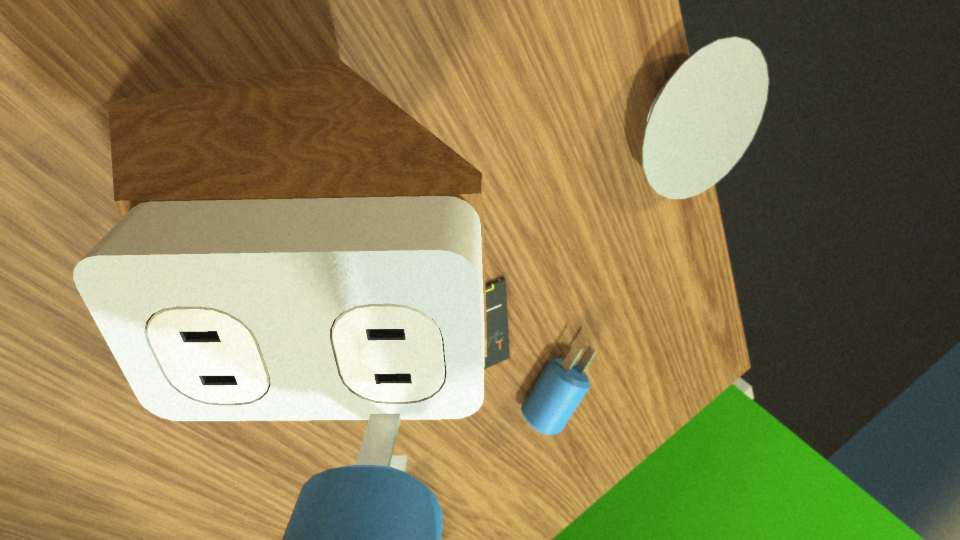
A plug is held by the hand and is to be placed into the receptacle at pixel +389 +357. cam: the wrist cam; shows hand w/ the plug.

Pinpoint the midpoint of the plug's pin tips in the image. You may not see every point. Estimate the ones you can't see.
(390, 436)
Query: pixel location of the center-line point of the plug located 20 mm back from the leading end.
(370, 517)
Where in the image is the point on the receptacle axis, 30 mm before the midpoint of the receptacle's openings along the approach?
(364, 484)
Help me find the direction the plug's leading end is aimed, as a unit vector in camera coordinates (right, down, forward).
[0.06, -0.52, 0.85]
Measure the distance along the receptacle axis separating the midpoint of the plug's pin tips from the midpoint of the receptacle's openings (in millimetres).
6.5 mm
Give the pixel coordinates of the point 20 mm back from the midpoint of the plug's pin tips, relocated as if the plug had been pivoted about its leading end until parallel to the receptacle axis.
(375, 522)
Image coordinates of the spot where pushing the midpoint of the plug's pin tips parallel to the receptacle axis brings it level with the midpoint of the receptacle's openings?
(394, 412)
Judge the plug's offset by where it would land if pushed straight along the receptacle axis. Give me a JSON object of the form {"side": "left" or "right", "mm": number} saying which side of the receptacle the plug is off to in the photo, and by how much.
{"side": "right", "mm": 3.2}
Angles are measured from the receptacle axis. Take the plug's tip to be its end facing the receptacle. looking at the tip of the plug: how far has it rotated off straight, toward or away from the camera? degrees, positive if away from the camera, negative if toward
+4°
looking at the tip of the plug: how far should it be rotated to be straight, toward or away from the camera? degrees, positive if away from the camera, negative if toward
-4°
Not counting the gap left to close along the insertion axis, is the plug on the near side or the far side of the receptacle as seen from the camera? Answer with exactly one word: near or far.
far
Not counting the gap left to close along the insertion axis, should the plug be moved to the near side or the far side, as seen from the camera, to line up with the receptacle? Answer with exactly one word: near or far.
near
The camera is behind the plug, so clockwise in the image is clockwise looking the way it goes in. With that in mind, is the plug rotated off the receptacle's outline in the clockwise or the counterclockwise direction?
It's rotated off in the counterclockwise direction.
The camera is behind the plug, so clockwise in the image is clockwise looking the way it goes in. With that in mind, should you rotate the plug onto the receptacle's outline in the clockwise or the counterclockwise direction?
Rotate it in the clockwise direction.
